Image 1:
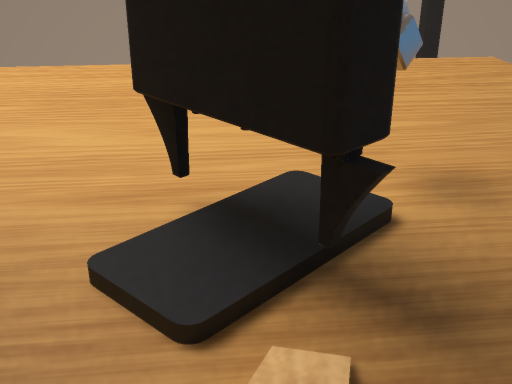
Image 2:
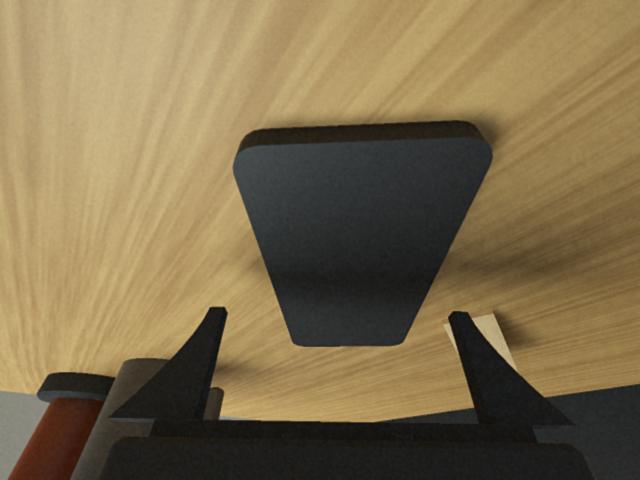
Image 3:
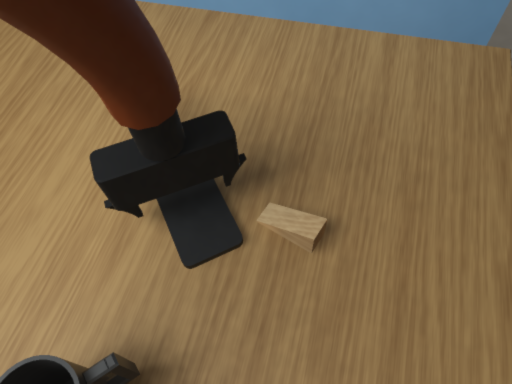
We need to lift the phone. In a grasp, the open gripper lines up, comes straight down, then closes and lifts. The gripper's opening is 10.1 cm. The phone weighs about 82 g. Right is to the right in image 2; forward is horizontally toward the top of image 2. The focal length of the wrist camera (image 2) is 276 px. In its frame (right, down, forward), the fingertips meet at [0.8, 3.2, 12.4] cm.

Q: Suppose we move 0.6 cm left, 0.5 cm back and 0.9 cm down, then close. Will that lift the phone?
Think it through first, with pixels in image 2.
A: Open fingertips: [219, 297] and [428, 301]
Their height above the table: 1.1 cm
Way in: clear.
Between the pads: nothing. They close 0.2 cm short of it.
Answer: No
